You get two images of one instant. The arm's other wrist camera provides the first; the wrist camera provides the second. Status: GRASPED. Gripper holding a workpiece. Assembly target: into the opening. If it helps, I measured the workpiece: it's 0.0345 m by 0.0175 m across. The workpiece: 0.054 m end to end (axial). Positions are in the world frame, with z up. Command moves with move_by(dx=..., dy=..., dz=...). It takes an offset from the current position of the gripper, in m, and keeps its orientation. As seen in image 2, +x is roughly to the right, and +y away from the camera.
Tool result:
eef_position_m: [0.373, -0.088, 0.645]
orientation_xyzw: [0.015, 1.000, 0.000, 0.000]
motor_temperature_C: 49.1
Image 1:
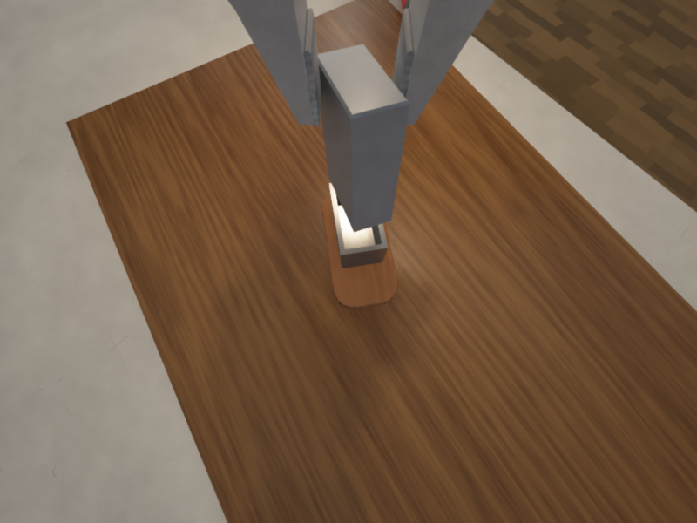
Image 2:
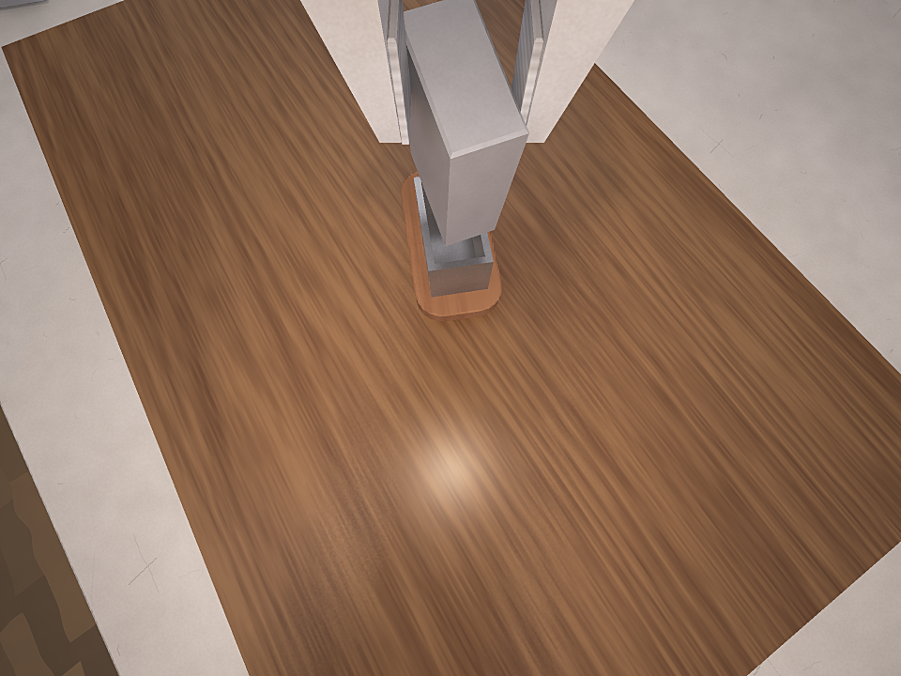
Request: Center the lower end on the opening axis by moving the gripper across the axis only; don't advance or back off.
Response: move_by(dx=0.000, dy=0.000, dz=0.000)
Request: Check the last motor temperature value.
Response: 49.1 C
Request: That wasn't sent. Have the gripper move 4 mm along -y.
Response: move_by(dx=0.000, dy=-0.004, dz=0.000)
